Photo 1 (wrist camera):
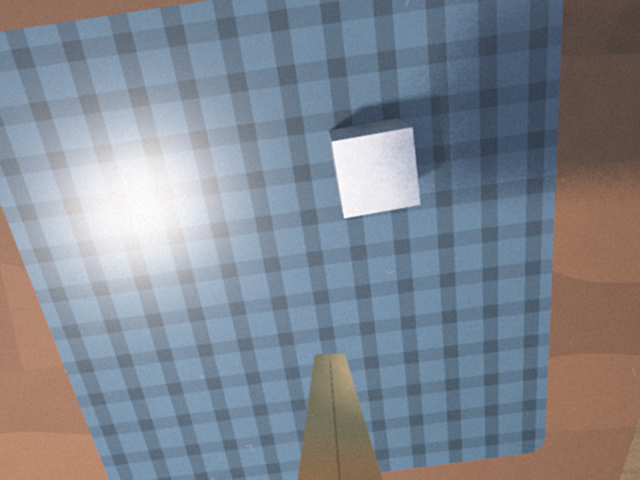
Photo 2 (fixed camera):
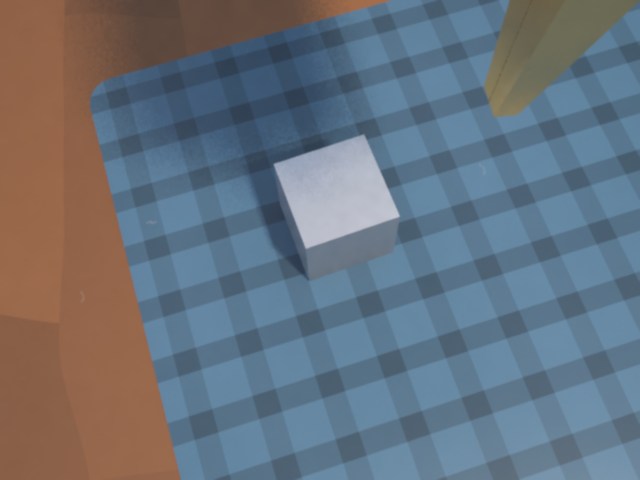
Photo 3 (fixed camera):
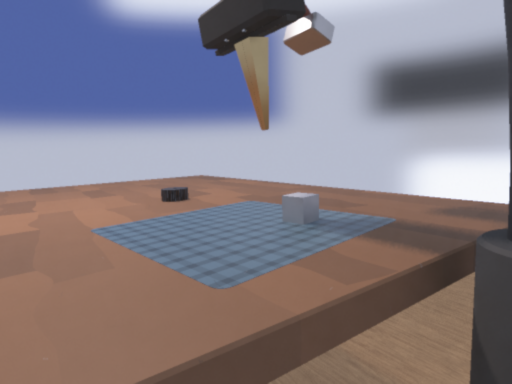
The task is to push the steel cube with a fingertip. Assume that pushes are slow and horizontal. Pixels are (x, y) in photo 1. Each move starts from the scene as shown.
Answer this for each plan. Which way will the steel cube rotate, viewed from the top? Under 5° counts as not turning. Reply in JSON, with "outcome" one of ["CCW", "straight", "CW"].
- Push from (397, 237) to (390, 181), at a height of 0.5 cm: {"outcome": "CCW"}
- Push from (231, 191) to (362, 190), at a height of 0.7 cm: {"outcome": "CCW"}
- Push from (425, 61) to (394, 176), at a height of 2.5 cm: {"outcome": "CW"}
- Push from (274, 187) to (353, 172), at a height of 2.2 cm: {"outcome": "straight"}
